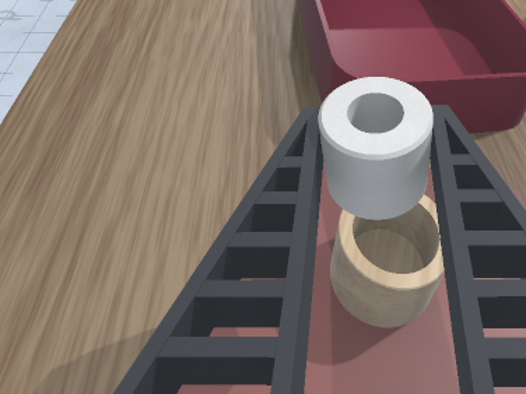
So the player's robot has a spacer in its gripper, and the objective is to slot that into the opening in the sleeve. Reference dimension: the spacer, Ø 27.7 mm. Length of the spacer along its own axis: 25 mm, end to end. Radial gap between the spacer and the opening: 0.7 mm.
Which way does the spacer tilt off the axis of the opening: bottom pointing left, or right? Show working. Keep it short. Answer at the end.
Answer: Bottom at [376, 175]
20 mm back along its center line: [375, 125]
If it were straight, that would be at [389, 125]
The difference has a component of 13.3 px left
At about 4.06 px/mm, that's 13.3 / 4.06 = 3.3 mm
Its back end leans asin(3.3 / 20) = 9° that way, so its bottom points right
So: Right

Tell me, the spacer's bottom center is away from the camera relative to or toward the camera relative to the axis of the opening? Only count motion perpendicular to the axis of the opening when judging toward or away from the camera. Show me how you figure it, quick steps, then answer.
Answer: Bottom at [376, 175], opening at [396, 230]
Gap along the axis ≈ 33.5 mm
Pushed straight in, it lands at [359, 239]
Its miss has a component of 20.4 px toward the camera
Scale that way ≈ 2.73 px/mm
Offset = 20.4 / 2.73 = 7.5 mm
So: Toward

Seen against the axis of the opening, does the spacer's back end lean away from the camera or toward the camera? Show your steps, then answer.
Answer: Bottom at [376, 175]
20 mm back along its center line: [375, 125]
If it were straight, that would be at [389, 125]
The difference has a component of 3.5 px toward the camera
At about 2.9 px/mm, that's 3.5 / 2.9 = 1.2 mm
Its back end leans asin(1.2 / 20) = 3° that way, so its bottom points away from the camera
So: Toward
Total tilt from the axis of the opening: 10°
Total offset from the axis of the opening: 12.8 mm
